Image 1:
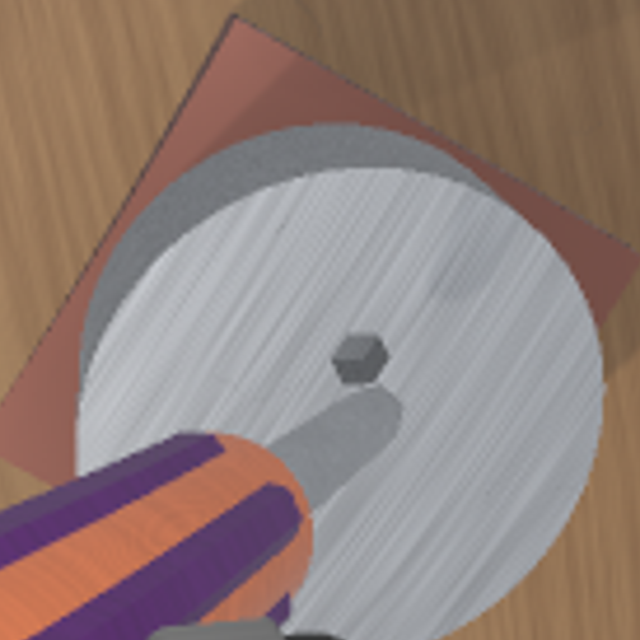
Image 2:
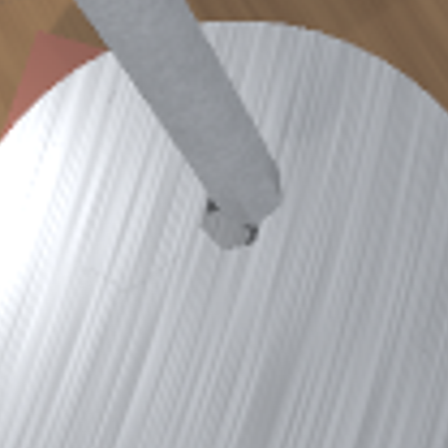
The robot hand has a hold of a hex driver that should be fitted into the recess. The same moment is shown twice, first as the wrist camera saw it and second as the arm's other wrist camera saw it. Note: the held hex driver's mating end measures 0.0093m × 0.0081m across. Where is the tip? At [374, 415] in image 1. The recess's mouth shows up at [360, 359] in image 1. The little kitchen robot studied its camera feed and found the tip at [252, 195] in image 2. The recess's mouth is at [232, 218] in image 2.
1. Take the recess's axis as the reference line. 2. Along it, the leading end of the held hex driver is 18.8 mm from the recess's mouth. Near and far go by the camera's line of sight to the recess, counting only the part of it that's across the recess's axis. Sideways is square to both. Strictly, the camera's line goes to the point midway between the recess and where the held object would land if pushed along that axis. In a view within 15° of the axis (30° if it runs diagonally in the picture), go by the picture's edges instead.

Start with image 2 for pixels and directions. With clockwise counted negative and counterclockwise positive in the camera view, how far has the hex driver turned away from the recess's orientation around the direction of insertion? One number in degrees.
+23°
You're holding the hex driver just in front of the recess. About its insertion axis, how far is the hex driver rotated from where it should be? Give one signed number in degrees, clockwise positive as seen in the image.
-23°
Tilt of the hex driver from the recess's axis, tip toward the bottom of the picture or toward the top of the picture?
Down
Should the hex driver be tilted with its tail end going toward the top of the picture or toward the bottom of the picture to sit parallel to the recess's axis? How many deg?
11° down
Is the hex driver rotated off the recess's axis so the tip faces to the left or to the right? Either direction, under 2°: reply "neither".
Right
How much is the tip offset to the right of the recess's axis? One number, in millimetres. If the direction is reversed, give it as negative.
-0.8
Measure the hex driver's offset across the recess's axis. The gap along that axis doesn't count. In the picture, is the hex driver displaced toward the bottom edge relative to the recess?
Yes
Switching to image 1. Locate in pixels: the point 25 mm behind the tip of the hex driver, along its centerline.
[340, 441]
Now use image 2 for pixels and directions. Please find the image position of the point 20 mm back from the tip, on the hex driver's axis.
[212, 130]
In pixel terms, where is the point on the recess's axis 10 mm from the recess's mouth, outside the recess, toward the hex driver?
[244, 199]
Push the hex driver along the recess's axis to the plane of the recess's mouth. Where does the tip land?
[229, 232]
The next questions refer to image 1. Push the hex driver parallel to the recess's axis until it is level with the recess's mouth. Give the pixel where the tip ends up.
[353, 370]
